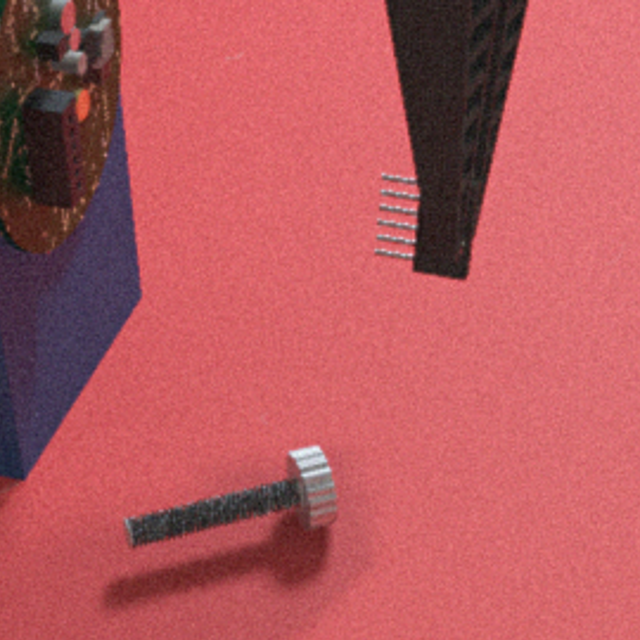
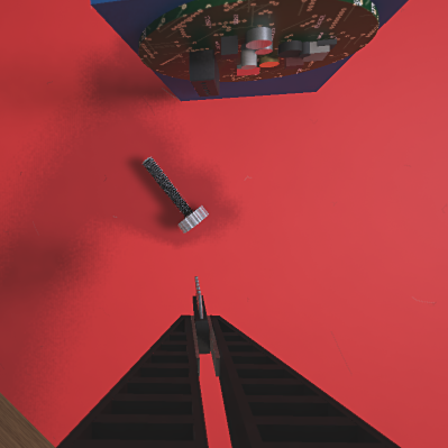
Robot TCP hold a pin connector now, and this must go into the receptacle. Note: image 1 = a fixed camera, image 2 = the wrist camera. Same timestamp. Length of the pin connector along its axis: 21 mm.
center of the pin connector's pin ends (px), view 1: [378, 215]
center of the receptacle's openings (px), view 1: [74, 152]
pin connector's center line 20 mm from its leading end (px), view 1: [468, 230]
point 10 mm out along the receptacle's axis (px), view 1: [115, 159]
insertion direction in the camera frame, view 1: [-0.95, -0.20, 0.26]
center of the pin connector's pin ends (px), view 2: [197, 284]
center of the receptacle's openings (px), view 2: [206, 89]
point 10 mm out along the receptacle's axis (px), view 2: [206, 116]
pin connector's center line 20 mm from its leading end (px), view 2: [201, 335]
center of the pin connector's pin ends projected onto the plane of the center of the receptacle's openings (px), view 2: [192, 90]
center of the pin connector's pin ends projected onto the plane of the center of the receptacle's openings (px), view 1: [66, 164]
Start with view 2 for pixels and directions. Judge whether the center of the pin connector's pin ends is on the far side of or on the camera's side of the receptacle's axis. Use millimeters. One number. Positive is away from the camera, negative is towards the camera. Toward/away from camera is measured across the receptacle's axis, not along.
0.7
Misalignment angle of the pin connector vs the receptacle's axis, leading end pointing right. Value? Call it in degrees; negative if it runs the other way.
-3
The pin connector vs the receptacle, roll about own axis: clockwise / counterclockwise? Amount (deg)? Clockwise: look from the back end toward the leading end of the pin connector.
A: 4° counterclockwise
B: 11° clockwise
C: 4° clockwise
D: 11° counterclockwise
B
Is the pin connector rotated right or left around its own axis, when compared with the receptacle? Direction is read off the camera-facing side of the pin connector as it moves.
right
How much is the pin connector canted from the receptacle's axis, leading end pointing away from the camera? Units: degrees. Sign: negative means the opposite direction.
-2
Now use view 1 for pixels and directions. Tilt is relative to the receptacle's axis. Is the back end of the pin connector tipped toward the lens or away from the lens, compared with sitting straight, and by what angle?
Away from the lens, 3°
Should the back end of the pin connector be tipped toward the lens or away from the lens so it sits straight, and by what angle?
Toward the lens, 3°
